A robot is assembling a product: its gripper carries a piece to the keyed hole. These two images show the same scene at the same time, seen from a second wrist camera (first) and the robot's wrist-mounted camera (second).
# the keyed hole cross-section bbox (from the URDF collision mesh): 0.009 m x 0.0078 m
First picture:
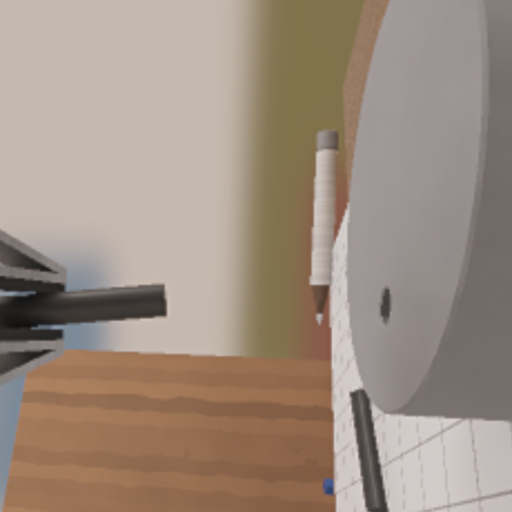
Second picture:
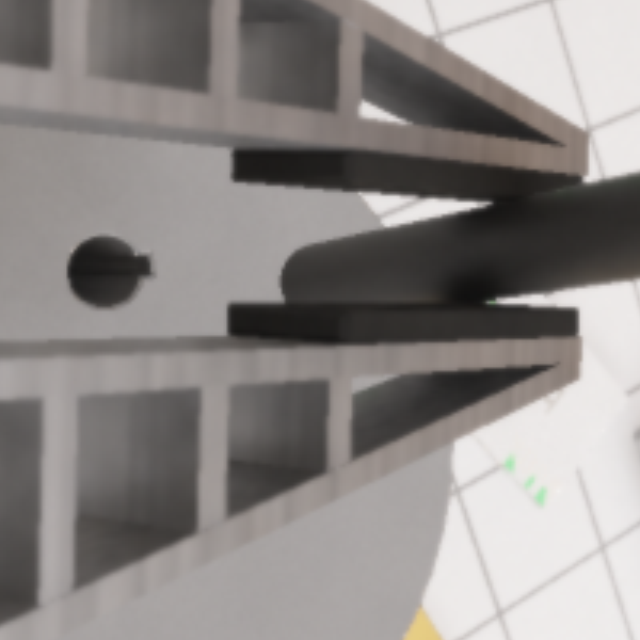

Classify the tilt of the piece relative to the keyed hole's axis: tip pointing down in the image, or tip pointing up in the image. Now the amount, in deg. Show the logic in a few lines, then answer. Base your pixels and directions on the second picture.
Tip at [319, 283]
30 mm back along its center line: [495, 252]
If it were straight, that would be at [518, 295]
The difference has a component of 41.9 px up in the image
At about 13.05 px/mm, that's 41.9 / 13.05 = 3.2 mm
Its rear end leans asin(3.2 / 30) = 6° that way, so its tip points down in the image
=> 6 deg down

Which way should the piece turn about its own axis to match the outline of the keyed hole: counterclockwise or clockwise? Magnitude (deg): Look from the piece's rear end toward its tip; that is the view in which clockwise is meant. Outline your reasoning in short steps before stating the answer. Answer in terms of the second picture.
Across its tip, its midline runs from [318, 244] to [320, 323]
Matched to the keyed hole, that would run from [311, 244] to [326, 323]
So it's rolled about 10° clockwise
=> 10 deg counterclockwise

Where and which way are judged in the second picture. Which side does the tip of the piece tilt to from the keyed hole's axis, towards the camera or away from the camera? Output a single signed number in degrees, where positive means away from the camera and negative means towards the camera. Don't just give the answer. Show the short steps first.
If it were straight, the piece would be seen about 29° from end-on
It's seen about 26° from end-on
Its rear end leans 29 - 26 = 3° towards the camera, so its tip points away from the camera
=> 3
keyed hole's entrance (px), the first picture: [384, 306]
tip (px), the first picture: [165, 300]
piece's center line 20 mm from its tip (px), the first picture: [74, 307]
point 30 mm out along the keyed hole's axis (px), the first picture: [237, 302]
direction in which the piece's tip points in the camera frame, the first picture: [0.99, -0.07, -0.08]
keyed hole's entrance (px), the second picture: [105, 271]
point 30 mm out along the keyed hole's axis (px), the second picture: [237, 279]
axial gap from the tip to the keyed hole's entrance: 45.4 mm
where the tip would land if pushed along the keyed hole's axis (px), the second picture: [105, 271]
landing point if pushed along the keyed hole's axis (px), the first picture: [384, 306]
